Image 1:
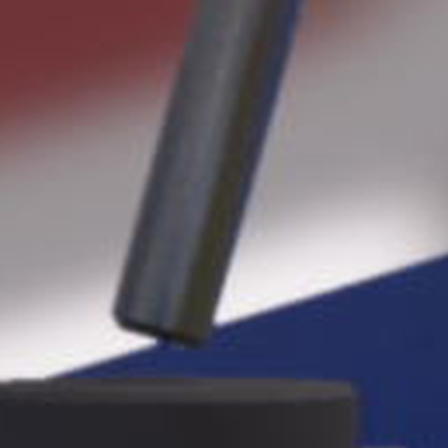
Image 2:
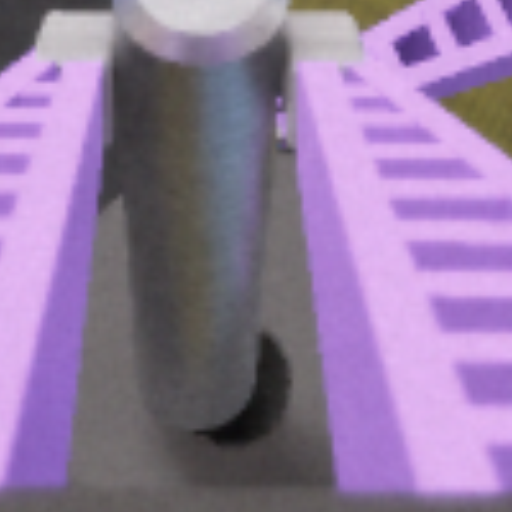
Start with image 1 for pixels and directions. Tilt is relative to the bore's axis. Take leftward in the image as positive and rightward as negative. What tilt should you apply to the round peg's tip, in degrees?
-16°

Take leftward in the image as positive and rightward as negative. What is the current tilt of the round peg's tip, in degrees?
16°

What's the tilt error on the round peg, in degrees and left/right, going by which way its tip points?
16° left

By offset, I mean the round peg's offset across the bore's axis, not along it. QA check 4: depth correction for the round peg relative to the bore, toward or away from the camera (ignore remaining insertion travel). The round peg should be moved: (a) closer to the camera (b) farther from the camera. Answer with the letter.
a

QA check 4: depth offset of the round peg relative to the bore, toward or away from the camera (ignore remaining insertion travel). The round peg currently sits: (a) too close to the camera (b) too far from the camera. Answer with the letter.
b

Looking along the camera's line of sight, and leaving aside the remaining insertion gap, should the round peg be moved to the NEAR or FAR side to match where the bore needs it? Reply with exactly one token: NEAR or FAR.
NEAR

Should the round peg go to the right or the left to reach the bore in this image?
The left

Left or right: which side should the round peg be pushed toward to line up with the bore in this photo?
left
